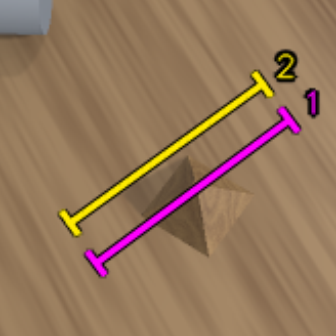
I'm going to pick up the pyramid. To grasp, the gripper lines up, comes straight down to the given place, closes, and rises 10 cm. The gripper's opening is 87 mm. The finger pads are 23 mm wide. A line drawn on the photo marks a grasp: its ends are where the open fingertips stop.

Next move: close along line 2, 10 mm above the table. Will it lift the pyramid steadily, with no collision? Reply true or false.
false
